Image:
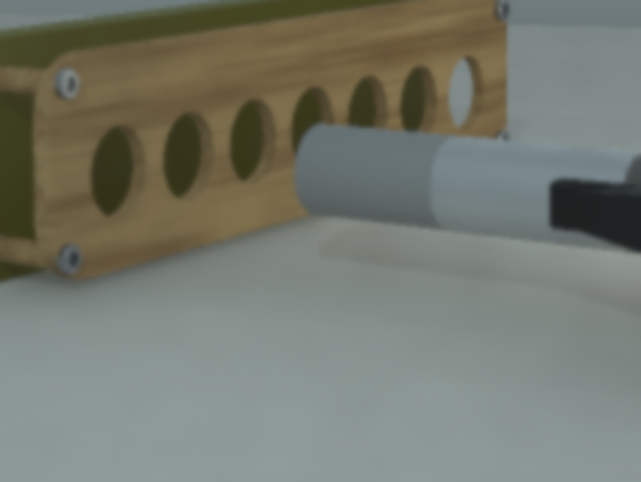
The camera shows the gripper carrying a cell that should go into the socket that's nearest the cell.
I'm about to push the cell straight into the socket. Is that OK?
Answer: Yes. It's lined up and straight, so slide it straight in.
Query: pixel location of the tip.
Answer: [316, 169]
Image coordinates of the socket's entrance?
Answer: [188, 156]
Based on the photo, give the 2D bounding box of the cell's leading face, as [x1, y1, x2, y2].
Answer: [292, 124, 340, 214]
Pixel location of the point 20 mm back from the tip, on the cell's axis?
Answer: [408, 179]
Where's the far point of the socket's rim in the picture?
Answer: [213, 158]
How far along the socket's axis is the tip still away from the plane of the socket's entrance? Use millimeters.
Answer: 30.2 mm
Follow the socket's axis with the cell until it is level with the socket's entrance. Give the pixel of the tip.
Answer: [189, 156]
